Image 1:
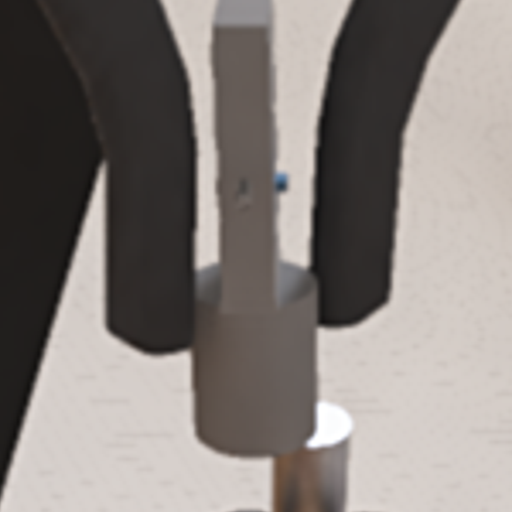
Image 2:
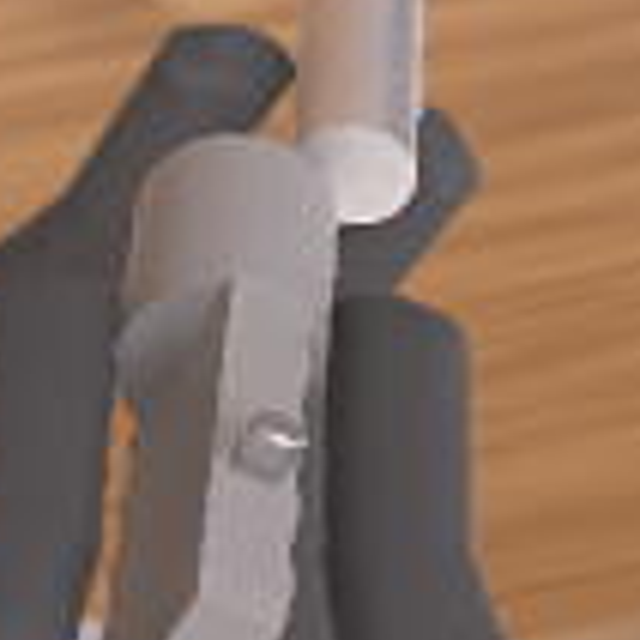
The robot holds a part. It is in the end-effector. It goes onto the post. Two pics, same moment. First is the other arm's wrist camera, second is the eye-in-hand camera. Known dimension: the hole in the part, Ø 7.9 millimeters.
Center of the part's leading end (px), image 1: (256, 430)
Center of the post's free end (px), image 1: (311, 423)
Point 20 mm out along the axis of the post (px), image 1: (316, 231)
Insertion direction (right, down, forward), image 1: [-0.05, 0.84, 0.55]
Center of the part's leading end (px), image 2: (237, 214)
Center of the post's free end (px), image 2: (351, 175)
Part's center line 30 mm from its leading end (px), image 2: (198, 568)
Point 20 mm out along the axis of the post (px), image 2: (335, 424)
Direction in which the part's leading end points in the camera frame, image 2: [0.04, -0.55, 0.83]
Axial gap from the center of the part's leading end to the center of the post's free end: 1.8 mm
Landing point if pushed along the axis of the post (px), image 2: (239, 194)
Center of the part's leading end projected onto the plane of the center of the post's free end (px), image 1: (256, 447)
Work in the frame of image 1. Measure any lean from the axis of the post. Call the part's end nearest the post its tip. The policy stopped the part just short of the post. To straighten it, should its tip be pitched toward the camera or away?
Its tip should be pitched away from the camera.
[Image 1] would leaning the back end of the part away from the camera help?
no
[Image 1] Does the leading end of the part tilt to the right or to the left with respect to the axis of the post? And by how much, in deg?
Right, 2°
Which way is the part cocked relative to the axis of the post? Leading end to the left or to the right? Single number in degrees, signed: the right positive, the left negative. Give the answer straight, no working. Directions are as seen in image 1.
2
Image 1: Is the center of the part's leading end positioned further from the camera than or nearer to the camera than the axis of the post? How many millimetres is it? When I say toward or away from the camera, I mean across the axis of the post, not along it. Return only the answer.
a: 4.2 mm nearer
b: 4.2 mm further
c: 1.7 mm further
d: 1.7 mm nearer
a
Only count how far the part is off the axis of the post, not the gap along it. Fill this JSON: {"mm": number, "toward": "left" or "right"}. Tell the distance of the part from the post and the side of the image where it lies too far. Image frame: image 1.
{"mm": 5.0, "toward": "left"}
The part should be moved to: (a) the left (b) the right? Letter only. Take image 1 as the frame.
b
